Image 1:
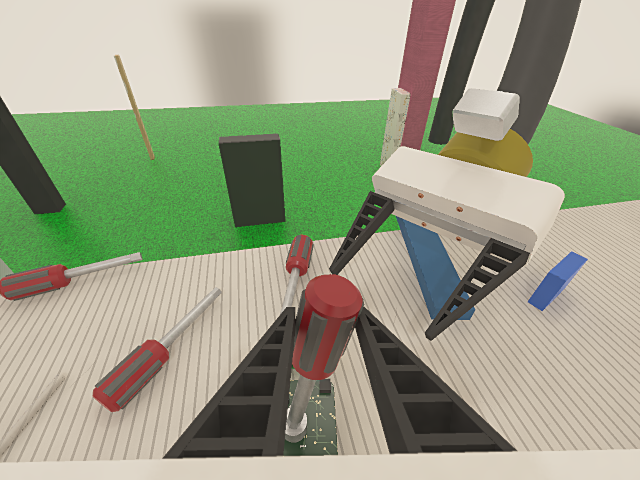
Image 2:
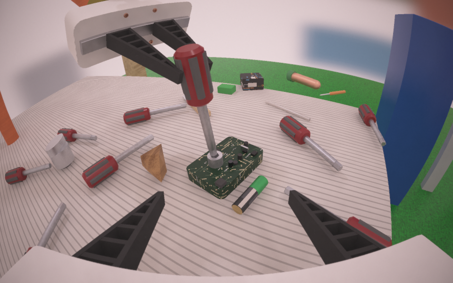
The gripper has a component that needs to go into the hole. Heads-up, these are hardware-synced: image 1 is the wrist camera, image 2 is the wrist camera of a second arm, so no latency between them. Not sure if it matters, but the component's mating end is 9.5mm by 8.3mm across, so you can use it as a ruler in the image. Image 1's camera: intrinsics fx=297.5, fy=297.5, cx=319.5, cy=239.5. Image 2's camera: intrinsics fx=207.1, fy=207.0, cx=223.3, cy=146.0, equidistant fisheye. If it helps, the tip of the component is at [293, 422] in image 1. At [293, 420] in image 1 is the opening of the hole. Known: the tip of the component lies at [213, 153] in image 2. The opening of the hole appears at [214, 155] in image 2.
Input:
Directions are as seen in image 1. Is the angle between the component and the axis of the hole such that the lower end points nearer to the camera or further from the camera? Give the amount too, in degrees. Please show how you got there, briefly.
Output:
Lower end at [293, 422]
50 mm back along its center line: [306, 382]
If it were straight, that would be at [290, 387]
The difference has a component of 2.8 px further from the camera
At about 1.8 px/mm, that's 2.8 / 1.8 = 1.6 mm
Its upper end leans asin(1.6 / 50) = 2° that way, so its lower end points nearer to the camera
Final answer: Nearer, 2 degrees
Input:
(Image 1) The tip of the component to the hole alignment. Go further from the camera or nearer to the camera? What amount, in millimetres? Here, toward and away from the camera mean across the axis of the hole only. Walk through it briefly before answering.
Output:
Image 1: lower end at [293, 422], hole at [293, 420]
Image 2: lower end at [213, 153], hole at [214, 155]
Let g be the gap along the axis, d the offset away from image 1's camera, and s the offset to the right in image 1
s ≈ -0.2 mm
In image 1 it looks -1.1 mm out along the axis: 0.34 g + 0.94 d = -1.1
In image 2 it looks 2.0 mm out along the axis: 0.78 g - 0.38 d - 0.49 s = 2.0
Solving: g = 1.6 mm, d = -1.7 mm
Final answer: Further, 1.7 mm
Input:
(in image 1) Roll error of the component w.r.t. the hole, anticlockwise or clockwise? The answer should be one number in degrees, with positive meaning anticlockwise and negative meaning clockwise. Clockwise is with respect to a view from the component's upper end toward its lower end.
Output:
-8
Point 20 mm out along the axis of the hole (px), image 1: [292, 408]
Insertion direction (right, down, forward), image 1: [-0.02, 0.78, 0.63]
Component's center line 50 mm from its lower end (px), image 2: [205, 119]
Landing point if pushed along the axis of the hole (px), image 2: [213, 154]
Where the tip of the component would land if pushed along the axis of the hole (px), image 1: [293, 423]
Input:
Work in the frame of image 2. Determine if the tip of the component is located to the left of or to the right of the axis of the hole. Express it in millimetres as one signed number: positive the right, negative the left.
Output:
-1.2
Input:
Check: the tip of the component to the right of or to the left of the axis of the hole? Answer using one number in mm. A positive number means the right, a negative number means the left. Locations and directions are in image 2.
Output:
-1.2
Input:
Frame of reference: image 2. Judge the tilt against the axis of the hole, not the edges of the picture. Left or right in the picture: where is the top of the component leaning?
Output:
Left
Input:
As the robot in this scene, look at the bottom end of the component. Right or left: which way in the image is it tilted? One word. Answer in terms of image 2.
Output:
right
